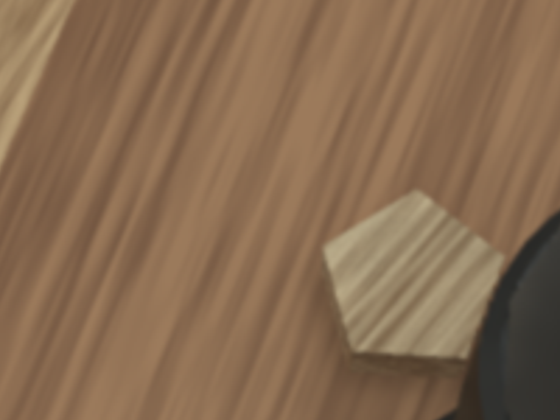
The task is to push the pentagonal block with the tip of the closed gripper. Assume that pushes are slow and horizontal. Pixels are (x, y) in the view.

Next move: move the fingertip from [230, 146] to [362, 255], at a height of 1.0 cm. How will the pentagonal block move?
It slides along with almost no turn.
